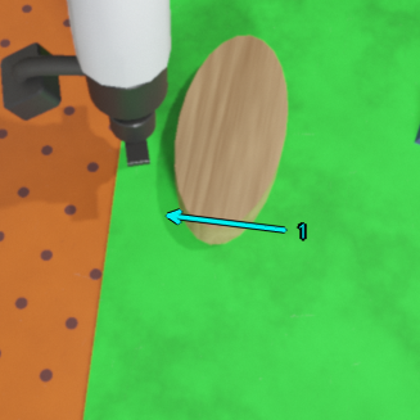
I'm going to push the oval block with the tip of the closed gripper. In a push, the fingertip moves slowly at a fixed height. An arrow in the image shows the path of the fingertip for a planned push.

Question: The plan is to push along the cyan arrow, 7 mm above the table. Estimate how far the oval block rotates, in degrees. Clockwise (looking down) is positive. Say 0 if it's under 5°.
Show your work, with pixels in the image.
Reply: The push goes from (284, 229) to (168, 215).
In the image, it goes mostly left.
The center of mass is at (231, 135). Projected to the push's height, it's at (230, 141).
The push's line passes below the center of mass.
Pushing left, below the center of mass, turns it clockwise.
Answer: 34
